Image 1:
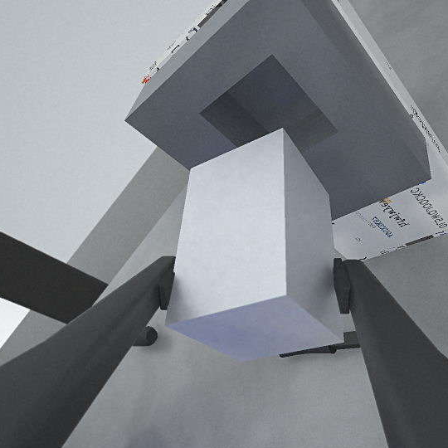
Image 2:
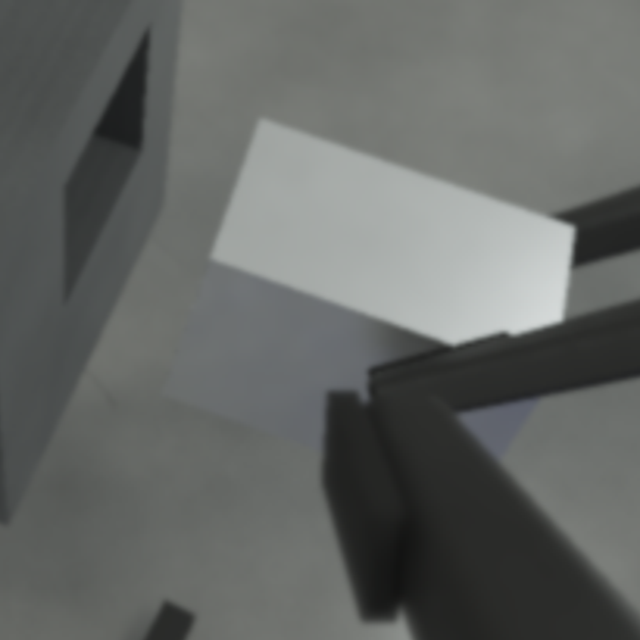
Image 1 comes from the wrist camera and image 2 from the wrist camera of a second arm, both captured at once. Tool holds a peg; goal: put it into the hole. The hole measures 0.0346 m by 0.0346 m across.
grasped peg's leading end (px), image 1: x=262, y=182
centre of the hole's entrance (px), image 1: x=268, y=122
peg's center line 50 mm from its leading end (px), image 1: x=259, y=325
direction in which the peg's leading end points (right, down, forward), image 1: [-0.01, -0.83, 0.56]
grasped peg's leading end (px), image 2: x=210, y=257
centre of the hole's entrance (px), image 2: x=106, y=167
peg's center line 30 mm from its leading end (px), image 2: x=387, y=319
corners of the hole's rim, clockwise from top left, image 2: x=151, y=20, x=142, y=151, x=64, y=306, x=63, y=187
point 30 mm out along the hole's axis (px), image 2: x=281, y=229
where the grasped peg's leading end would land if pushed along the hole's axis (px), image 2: x=93, y=215
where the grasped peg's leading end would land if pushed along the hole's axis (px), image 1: x=271, y=142
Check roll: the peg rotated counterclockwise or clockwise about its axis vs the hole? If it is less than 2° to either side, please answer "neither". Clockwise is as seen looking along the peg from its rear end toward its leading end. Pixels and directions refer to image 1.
clockwise
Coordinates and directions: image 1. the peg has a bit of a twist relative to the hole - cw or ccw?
cw
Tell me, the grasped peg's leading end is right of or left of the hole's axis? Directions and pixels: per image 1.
right
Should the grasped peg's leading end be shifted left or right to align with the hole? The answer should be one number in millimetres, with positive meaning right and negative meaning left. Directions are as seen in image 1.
-2.2
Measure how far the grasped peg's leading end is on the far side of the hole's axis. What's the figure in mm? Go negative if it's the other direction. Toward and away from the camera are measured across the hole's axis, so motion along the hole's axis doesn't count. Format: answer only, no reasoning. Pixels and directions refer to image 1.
8.2
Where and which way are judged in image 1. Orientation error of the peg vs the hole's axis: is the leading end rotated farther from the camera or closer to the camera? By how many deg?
closer, 0.6°
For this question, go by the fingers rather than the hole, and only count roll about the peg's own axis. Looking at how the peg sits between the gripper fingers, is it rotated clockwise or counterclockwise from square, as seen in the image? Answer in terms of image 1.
Counterclockwise
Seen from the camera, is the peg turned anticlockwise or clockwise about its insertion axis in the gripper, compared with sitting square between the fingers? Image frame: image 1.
Anticlockwise
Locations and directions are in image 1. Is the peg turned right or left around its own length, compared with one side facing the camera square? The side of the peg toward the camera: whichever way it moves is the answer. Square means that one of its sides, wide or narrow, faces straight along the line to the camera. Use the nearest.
left
